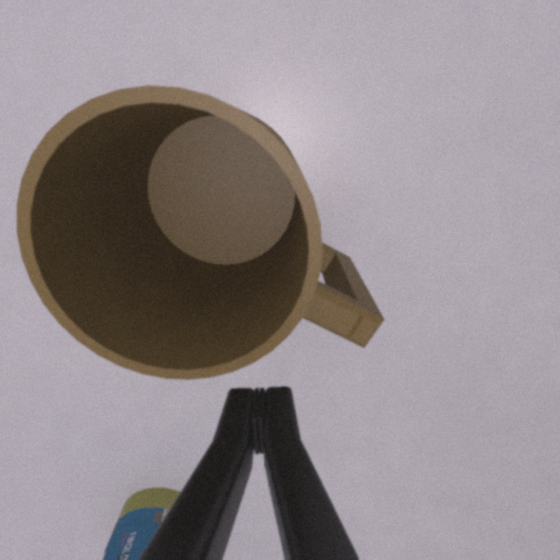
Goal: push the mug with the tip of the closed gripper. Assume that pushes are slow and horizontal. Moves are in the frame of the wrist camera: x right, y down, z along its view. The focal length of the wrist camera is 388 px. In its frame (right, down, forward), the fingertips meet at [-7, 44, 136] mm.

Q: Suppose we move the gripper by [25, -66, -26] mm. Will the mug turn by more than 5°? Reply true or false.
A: true

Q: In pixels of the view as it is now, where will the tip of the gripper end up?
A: [344, 201]

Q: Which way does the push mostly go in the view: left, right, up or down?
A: up

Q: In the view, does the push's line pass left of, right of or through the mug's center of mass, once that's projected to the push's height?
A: Right of it
